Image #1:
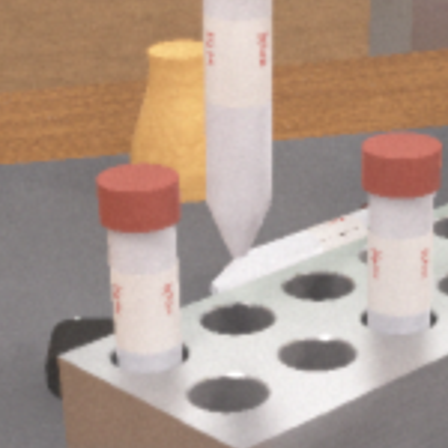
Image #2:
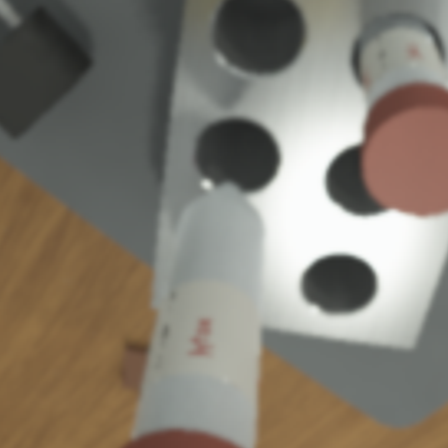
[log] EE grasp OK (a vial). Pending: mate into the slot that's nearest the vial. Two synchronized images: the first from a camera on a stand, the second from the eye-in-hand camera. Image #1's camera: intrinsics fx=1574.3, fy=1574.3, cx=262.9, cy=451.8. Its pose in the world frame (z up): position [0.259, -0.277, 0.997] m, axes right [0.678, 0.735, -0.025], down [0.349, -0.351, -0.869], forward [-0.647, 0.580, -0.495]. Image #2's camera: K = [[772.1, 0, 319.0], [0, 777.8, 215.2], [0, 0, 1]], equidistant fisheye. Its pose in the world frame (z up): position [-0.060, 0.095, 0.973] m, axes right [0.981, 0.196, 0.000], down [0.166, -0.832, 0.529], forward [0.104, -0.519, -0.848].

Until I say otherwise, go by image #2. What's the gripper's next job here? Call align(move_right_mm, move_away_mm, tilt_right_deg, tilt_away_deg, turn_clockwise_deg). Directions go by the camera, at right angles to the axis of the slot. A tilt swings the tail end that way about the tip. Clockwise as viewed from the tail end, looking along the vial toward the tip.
align(0.4, 1.6, -1, 1, 0)

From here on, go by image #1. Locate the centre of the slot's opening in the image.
[237, 318]

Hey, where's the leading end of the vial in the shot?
[239, 255]

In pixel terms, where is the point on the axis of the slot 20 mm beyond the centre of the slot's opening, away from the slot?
[235, 255]

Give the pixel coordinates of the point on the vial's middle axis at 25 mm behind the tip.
[238, 173]

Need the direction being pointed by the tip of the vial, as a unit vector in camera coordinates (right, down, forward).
[0.00, 0.87, 0.50]

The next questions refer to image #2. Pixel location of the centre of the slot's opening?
[237, 158]

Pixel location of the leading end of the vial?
[228, 191]

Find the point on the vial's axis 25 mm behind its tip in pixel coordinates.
[219, 253]

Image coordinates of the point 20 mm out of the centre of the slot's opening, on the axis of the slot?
[229, 199]

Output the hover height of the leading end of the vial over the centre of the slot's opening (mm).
20 mm

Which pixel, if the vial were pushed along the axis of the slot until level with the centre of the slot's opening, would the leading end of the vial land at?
[236, 152]

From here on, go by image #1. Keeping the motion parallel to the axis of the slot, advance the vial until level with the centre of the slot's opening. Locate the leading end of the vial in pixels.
[241, 316]
